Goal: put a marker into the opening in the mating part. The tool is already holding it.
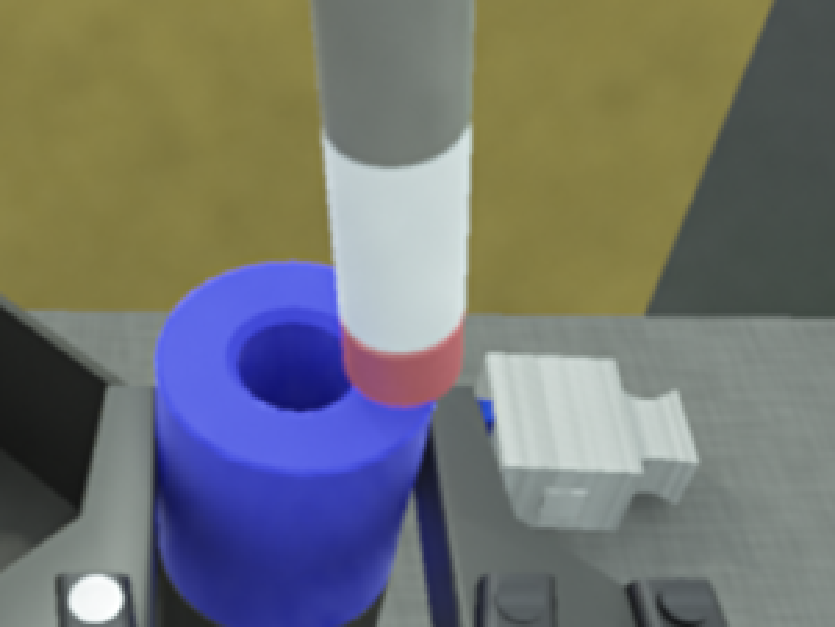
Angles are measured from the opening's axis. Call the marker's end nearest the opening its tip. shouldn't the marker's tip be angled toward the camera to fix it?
yes

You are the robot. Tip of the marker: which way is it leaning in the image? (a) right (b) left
a

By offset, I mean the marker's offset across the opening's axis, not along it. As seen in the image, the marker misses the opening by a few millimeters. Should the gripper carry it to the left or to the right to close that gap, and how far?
To the left, 10.4 mm
